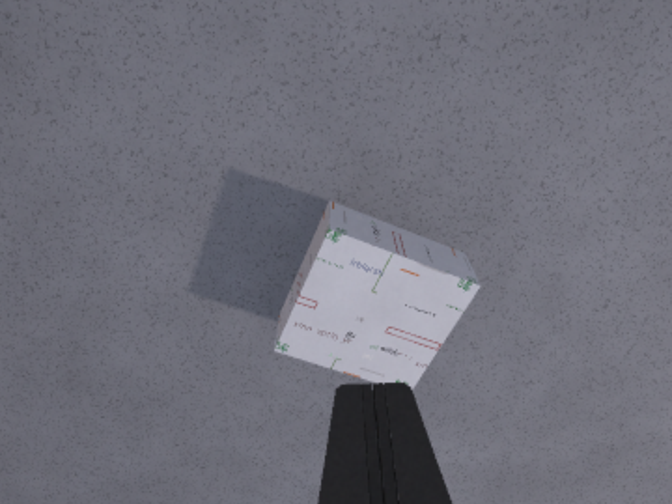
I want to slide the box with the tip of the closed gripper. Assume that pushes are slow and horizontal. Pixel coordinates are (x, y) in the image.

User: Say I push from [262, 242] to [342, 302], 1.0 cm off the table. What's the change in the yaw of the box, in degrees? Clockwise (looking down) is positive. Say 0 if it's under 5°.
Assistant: -16
